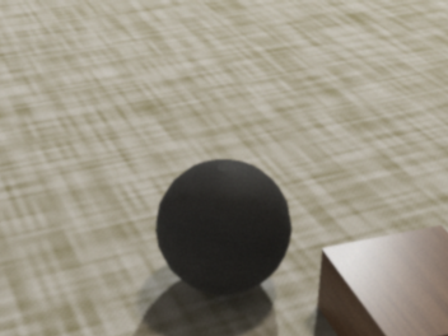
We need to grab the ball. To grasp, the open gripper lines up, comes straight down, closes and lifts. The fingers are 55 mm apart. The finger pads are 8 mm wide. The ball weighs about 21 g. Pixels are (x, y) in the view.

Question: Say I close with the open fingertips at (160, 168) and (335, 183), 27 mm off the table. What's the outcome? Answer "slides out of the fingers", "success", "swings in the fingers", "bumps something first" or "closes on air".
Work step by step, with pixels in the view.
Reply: Way in: clear.
The fingers overlap it by 6 mm from their tips.
They meet a corner or a slope.
That's too steep for friction to hold.
Answer: slides out of the fingers
